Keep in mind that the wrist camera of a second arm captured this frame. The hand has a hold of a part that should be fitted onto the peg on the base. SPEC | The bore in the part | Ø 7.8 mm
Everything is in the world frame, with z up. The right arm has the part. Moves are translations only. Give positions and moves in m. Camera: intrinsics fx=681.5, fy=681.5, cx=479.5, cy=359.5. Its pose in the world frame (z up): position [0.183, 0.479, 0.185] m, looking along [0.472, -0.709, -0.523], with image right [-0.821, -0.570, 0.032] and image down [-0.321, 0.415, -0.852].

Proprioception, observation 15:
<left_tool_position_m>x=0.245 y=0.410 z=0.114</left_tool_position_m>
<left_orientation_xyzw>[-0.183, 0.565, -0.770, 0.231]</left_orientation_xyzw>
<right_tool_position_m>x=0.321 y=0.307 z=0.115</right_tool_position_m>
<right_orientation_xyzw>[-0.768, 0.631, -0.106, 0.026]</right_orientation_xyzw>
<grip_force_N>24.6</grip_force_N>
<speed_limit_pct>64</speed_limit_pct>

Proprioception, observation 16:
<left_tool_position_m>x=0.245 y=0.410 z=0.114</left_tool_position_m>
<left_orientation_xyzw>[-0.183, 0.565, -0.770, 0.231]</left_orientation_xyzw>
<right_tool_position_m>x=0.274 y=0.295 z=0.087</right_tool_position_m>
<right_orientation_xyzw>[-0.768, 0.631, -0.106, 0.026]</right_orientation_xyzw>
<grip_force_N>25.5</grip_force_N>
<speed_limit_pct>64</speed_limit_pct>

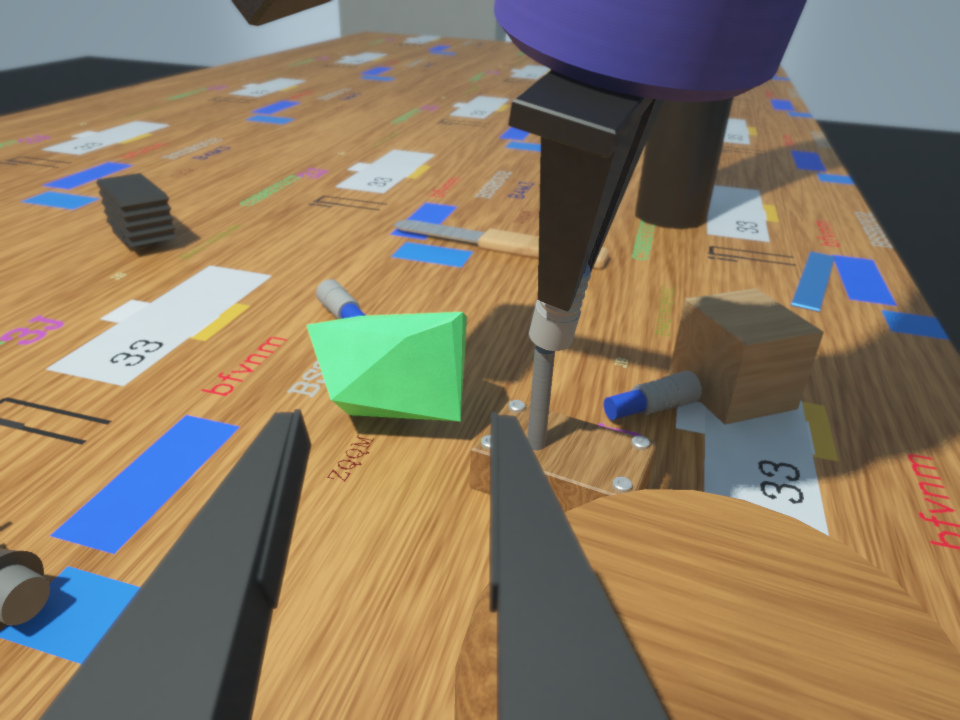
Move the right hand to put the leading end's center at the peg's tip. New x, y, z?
x=0.275 y=0.296 z=0.082
